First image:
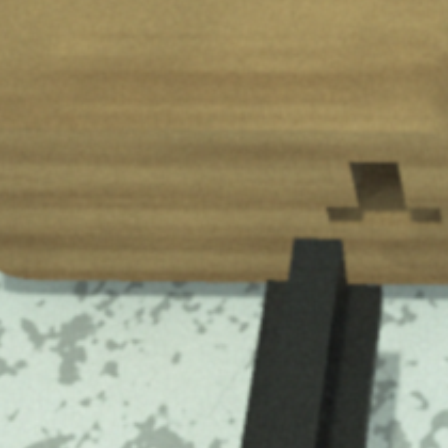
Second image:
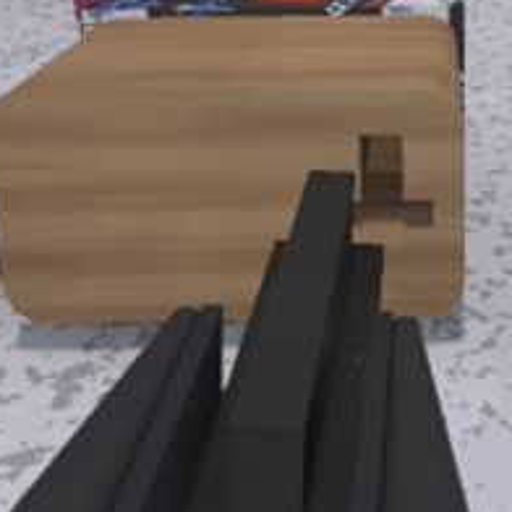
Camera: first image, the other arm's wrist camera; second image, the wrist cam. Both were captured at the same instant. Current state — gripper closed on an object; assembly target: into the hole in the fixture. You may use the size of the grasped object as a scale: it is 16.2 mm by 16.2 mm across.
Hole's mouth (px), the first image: (380, 195)
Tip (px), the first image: (322, 269)
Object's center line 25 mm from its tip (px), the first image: (299, 434)
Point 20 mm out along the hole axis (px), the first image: (365, 319)
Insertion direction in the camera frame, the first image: [0.05, -0.74, 0.67]
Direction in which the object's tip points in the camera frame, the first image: [0.05, -0.74, 0.67]
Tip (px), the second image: (330, 221)
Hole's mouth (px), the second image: (381, 182)
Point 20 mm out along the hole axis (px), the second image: (374, 242)
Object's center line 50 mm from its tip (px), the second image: (275, 460)
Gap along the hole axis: 11.9 mm
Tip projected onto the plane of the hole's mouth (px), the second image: (338, 187)
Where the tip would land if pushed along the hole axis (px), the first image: (332, 197)

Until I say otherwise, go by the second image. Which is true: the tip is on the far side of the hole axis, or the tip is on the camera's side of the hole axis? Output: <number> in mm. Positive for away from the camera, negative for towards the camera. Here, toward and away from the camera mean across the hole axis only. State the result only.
+2.1

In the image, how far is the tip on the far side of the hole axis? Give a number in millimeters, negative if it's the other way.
+2.1

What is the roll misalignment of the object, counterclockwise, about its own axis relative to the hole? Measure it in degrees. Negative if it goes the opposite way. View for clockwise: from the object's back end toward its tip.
-4

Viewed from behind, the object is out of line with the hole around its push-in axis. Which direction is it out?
Clockwise
